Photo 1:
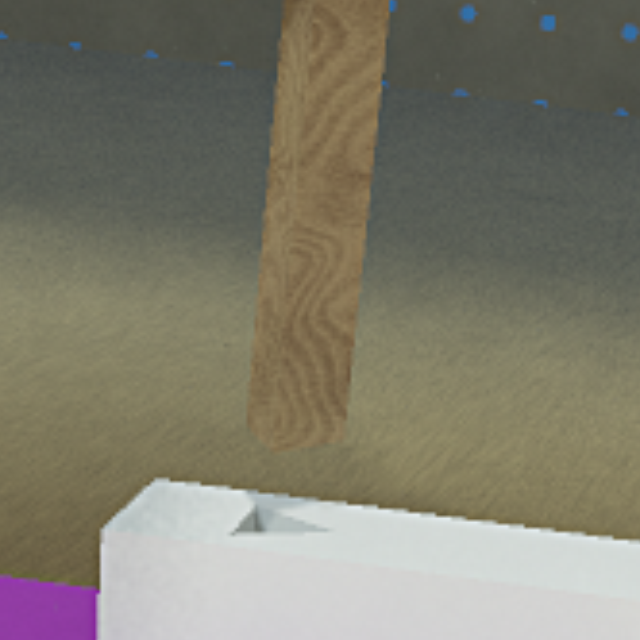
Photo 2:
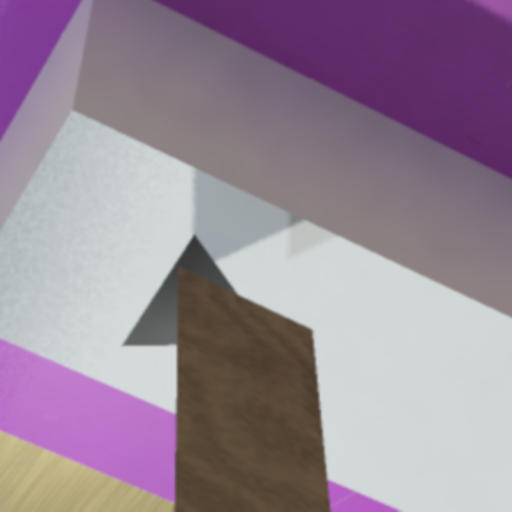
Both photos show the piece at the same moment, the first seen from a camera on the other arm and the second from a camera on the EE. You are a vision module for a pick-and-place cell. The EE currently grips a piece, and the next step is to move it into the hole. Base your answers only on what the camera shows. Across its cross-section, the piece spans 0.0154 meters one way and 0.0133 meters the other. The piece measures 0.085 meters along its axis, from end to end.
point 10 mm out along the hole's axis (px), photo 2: (193,367)

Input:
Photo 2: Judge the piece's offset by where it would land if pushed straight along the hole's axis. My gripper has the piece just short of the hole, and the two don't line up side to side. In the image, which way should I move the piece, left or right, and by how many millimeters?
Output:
Left, 2.8 mm
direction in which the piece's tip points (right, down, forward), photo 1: [-0.13, 0.93, 0.34]
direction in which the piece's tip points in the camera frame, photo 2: [-0.07, -0.45, 0.89]
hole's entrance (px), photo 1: (274,523)
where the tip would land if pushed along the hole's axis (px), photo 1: (282,512)
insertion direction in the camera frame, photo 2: [-0.04, -0.43, 0.90]
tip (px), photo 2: (223,330)

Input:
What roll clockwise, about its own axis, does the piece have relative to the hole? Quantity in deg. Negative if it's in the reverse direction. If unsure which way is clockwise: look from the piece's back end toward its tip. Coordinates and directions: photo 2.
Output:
-28

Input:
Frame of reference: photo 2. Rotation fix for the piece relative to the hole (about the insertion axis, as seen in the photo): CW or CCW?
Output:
CW

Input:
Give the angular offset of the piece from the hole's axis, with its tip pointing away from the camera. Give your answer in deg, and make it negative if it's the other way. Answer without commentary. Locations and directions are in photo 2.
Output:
-1
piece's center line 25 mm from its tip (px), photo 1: (303,274)
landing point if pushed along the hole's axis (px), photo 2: (224,264)

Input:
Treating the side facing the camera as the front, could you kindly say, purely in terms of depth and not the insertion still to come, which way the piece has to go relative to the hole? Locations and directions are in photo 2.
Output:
Toward the back

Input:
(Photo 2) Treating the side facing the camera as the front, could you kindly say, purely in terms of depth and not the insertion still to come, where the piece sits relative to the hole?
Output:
In front of it
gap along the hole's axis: 11.4 mm
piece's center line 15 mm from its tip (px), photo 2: (225,432)
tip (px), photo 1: (287,439)
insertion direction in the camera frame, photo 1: [-0.10, 0.94, 0.33]
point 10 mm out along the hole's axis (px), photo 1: (278,459)
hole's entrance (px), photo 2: (196,308)
